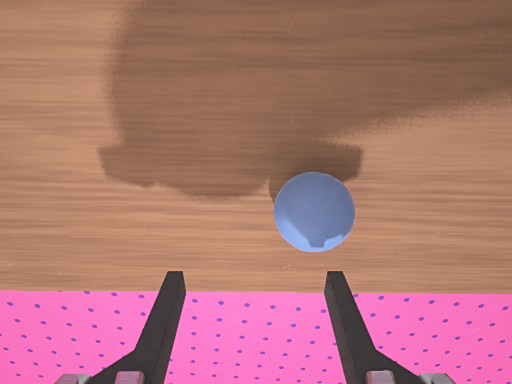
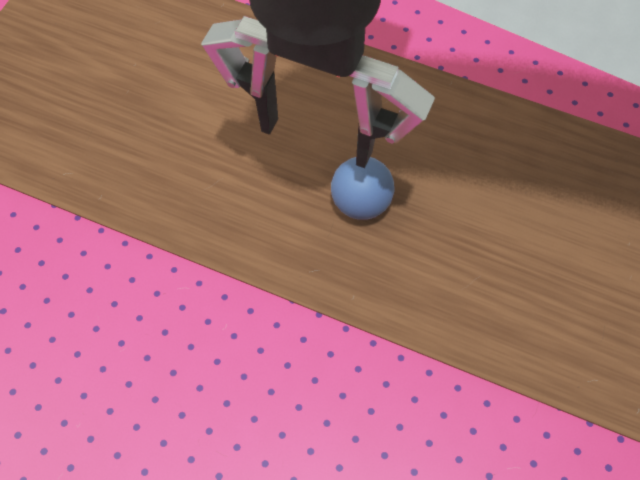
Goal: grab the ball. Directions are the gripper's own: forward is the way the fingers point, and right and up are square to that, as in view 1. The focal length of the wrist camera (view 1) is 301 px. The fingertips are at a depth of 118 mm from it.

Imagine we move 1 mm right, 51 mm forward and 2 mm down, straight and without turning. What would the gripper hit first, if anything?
The ball
